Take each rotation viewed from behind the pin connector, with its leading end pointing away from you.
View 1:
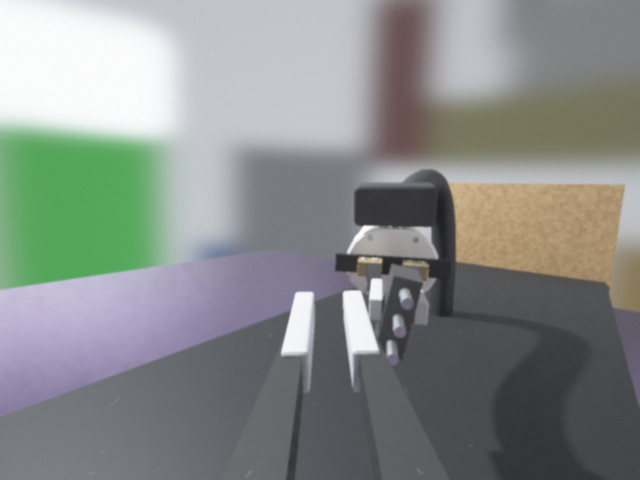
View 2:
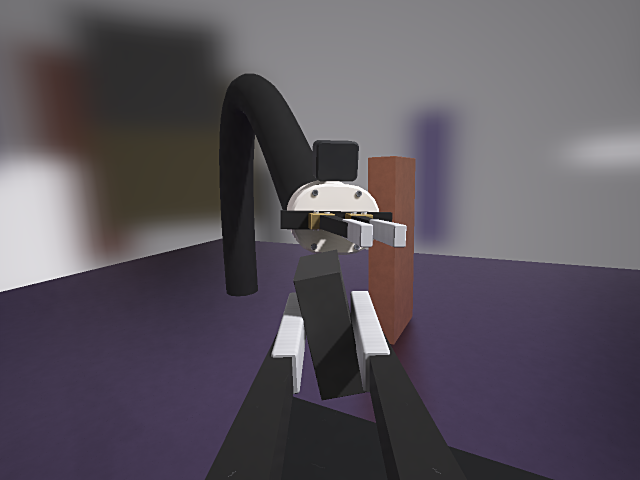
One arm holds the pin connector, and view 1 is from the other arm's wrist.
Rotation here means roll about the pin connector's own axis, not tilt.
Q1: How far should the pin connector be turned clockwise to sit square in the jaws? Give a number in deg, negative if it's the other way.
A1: 10.2
